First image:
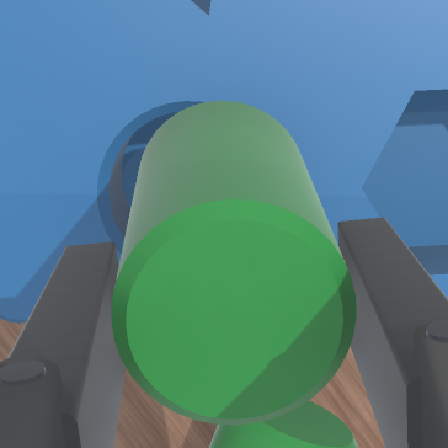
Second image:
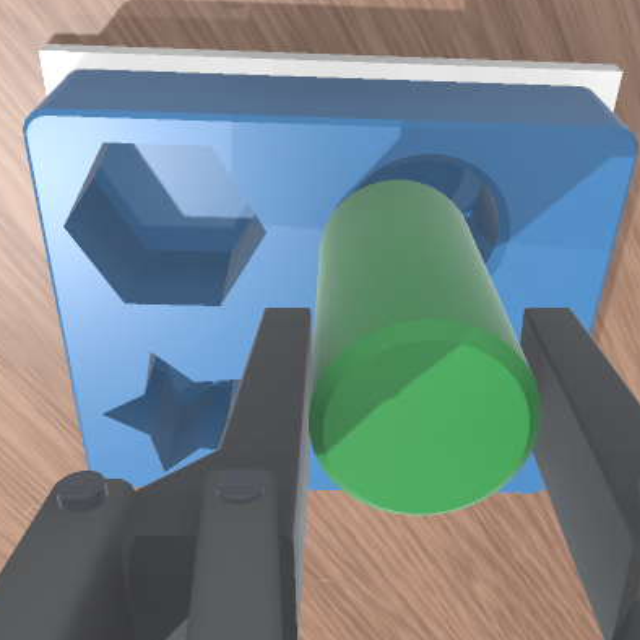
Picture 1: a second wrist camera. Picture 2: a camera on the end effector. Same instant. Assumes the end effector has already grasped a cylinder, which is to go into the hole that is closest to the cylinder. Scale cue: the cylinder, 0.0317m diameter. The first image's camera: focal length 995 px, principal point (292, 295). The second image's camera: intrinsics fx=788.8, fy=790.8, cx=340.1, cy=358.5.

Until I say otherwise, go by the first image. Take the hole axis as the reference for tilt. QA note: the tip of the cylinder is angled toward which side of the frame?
Left
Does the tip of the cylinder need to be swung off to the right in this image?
Yes.
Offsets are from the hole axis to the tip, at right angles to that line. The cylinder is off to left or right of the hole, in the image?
Right
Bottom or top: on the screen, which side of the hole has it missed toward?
top
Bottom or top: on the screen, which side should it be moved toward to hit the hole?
bottom
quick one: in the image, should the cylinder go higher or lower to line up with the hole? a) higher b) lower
b
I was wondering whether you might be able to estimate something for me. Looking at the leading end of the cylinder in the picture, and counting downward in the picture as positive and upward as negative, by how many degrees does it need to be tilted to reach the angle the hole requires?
+7°
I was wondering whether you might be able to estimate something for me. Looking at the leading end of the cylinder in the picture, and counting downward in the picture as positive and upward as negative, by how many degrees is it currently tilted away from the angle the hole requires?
-7°
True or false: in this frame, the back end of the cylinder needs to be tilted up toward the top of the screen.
True
